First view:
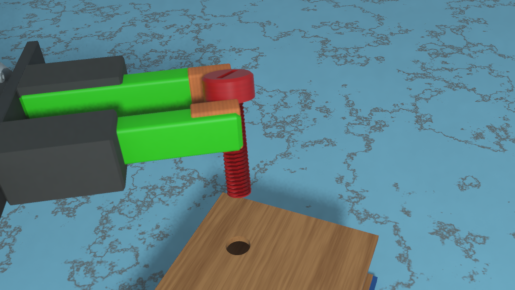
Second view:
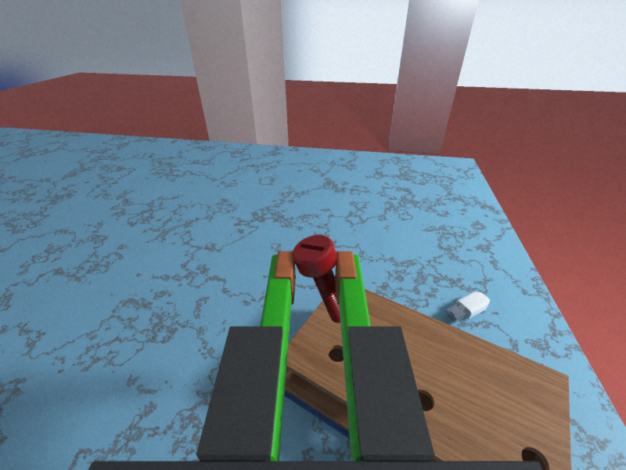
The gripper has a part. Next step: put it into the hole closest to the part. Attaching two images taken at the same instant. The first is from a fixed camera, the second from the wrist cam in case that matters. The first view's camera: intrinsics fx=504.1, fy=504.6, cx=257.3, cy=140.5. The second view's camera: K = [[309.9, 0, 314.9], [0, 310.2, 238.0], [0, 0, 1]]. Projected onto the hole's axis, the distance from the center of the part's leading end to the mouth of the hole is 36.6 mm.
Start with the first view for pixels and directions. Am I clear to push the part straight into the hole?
Not yet. Tilt the part's back end 17° closer to the camera, pivoting on its tip. Shift the part 3 mm left. Then slide it straight in.
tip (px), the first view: (239, 193)
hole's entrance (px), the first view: (238, 245)
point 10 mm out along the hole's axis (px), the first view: (236, 232)
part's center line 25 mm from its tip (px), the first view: (234, 143)
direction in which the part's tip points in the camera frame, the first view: [0.08, 0.94, 0.34]
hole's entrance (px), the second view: (337, 353)
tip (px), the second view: (339, 315)
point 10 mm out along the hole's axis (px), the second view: (338, 344)
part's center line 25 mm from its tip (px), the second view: (328, 289)
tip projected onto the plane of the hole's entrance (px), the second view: (337, 349)
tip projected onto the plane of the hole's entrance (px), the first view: (243, 244)

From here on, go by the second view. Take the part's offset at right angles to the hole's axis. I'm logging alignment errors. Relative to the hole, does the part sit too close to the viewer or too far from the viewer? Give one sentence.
It sits too far from the viewer.

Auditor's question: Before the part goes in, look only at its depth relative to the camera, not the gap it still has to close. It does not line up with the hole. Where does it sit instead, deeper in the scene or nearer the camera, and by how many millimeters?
Deeper in the scene, 3 mm
